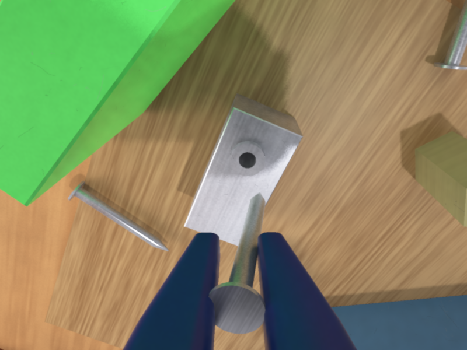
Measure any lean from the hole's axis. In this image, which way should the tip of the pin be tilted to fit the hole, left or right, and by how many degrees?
Left, 5.8 degrees
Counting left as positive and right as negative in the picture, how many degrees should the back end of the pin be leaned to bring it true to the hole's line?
-5.8°
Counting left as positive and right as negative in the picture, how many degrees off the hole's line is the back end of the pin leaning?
5.8°
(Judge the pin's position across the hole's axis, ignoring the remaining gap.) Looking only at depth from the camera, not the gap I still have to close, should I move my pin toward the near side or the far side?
Toward the near side.
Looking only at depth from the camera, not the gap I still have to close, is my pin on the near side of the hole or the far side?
It's on the far side.
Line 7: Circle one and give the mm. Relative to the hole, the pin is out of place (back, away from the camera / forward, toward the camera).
Back, away from the camera, 8.4 mm
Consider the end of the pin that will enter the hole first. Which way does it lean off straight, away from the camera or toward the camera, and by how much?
Away from the camera, 6.0°
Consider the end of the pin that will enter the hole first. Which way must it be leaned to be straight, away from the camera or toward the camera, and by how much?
Toward the camera, 6.0°
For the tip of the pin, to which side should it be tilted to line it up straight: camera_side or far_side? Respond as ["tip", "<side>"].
["tip", "camera_side"]
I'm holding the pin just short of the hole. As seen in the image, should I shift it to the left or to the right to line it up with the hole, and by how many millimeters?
To the left, 4.5 mm
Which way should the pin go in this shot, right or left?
It should go left.
